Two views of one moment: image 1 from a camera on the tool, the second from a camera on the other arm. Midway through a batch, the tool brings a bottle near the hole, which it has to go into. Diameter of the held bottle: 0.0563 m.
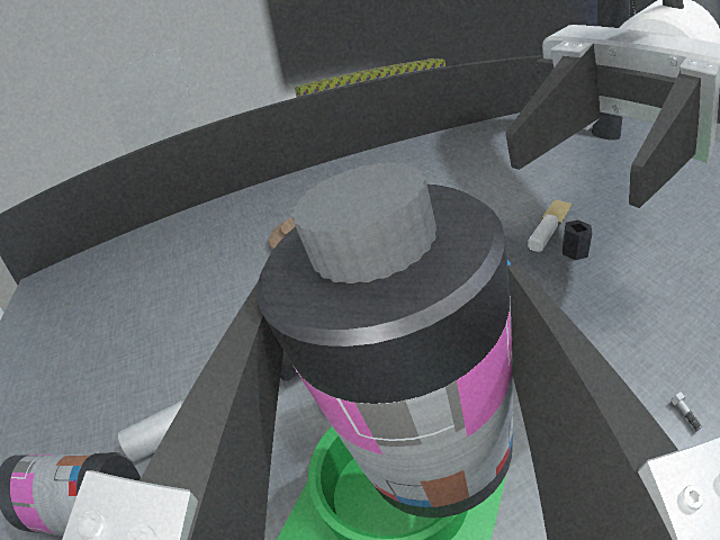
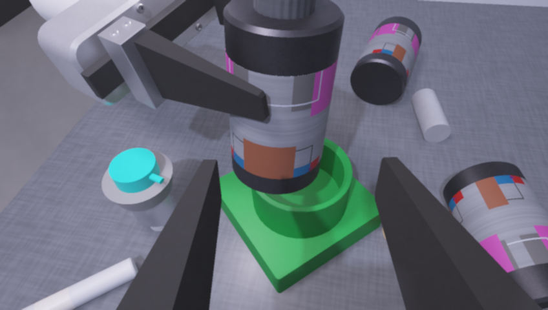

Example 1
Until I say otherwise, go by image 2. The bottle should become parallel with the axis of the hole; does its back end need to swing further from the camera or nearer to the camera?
Nearer

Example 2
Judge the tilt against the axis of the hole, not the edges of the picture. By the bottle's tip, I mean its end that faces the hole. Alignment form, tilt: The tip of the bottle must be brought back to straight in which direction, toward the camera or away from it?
The tip must be brought back 6° away from the camera.

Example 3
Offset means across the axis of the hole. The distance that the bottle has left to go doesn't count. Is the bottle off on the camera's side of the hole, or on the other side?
the camera's side

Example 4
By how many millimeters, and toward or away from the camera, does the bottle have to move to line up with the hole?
14.5 mm away from the camera.

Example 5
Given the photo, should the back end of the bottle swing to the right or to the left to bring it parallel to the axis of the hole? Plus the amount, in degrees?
4° left
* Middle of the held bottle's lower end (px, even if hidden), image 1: (439, 451)
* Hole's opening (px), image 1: (389, 467)
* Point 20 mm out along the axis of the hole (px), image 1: (384, 447)
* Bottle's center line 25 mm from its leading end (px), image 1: (429, 420)
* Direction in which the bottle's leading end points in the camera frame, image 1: [0.27, 0.78, 0.56]
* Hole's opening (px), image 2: (300, 168)
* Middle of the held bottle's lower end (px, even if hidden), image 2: (275, 164)
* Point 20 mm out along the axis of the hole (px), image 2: (300, 149)
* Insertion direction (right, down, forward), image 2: [0.04, 0.67, 0.74]
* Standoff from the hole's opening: 21.6 mm
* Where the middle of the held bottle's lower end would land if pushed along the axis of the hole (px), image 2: (277, 184)
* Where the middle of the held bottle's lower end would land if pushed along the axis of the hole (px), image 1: (439, 474)
